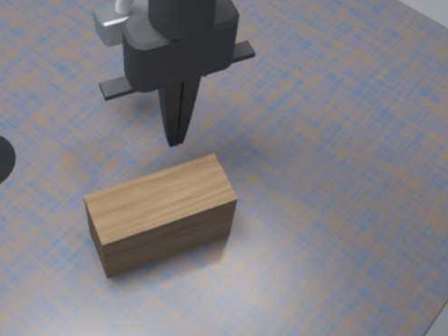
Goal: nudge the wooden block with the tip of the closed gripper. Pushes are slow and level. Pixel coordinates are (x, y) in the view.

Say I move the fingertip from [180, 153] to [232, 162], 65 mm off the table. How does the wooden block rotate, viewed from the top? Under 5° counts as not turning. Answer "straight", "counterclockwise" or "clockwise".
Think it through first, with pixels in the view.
In the view, it goes mostly right.
The center of mass is at [160, 216]. Projected to the push's height, it's at [160, 200].
The push's line passes above the center of mass.
Pushing right, above the center of mass, turns it clockwise.
Answer: clockwise
